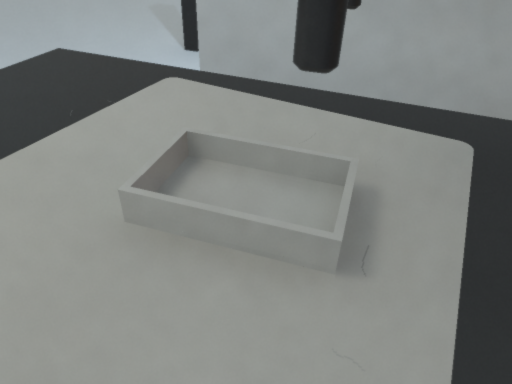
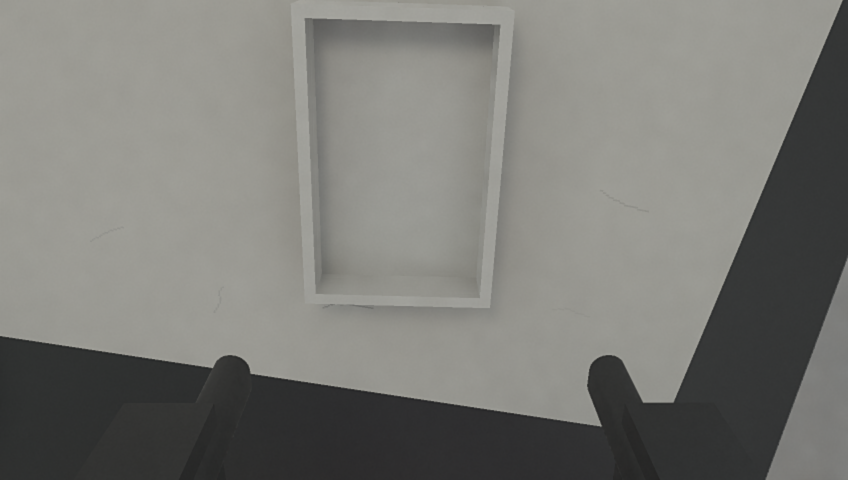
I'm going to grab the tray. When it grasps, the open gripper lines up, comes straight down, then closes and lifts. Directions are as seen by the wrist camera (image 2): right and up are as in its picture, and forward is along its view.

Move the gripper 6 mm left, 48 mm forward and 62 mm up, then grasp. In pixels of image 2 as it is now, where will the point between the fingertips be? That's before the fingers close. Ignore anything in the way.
(401, 153)

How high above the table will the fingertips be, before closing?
19 mm

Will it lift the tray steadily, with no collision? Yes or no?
No

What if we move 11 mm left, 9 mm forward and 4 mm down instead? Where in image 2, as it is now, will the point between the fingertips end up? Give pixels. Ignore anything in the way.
(377, 380)

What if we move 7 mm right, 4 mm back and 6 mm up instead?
(446, 350)

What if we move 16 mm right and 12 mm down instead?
(481, 418)

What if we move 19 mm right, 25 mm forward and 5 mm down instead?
(486, 372)

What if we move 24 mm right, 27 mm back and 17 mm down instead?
(531, 477)

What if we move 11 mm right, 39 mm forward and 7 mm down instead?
(455, 368)

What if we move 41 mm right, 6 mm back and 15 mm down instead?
(585, 438)
